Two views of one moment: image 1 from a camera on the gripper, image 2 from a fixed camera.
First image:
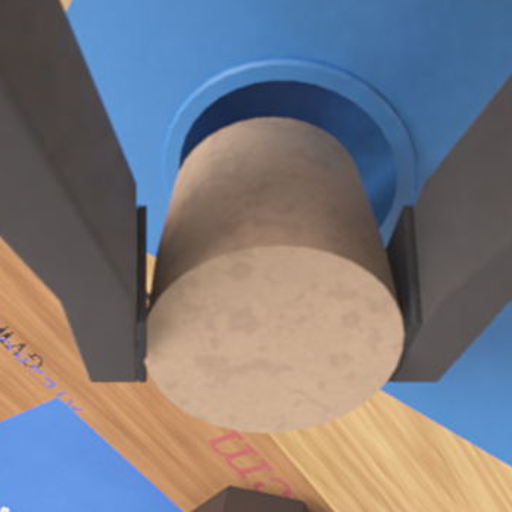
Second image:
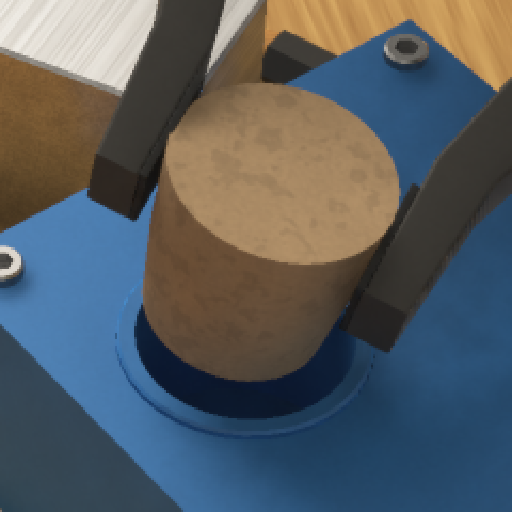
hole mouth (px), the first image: (285, 180)
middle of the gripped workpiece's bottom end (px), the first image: (266, 201)
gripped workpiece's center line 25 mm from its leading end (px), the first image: (271, 341)
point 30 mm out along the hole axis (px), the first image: (244, 346)
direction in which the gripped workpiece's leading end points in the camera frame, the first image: [0.04, -0.80, 0.59]
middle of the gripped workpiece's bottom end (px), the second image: (234, 306)
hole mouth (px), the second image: (245, 335)
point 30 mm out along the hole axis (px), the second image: (258, 168)
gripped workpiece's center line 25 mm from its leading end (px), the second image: (281, 177)
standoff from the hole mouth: 4.6 mm
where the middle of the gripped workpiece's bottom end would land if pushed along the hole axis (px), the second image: (232, 331)
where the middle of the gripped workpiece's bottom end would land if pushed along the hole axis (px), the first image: (272, 178)
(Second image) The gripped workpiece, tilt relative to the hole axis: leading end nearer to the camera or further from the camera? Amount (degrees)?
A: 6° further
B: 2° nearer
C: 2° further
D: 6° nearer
C
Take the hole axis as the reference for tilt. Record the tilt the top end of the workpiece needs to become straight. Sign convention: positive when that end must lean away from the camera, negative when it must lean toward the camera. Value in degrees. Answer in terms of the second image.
2°
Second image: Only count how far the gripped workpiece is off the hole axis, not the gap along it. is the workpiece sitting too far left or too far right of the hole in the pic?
too far left
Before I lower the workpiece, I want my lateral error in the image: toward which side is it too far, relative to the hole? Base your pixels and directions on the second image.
The left.
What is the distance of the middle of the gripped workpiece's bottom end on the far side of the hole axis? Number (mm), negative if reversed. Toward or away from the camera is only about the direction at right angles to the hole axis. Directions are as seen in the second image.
0.6
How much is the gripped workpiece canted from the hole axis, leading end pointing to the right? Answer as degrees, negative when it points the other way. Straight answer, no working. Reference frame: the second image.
-10
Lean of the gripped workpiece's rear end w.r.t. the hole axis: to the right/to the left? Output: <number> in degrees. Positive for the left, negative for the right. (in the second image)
-10
